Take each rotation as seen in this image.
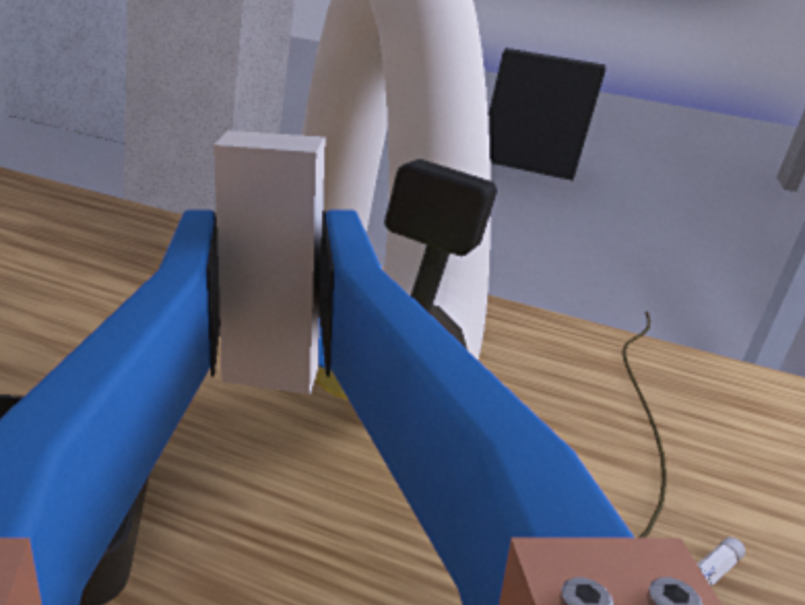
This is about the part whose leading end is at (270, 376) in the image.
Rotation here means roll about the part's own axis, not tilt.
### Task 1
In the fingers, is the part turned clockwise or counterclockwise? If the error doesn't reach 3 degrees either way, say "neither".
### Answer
Clockwise
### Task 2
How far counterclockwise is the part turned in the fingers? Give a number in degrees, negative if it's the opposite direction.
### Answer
-13
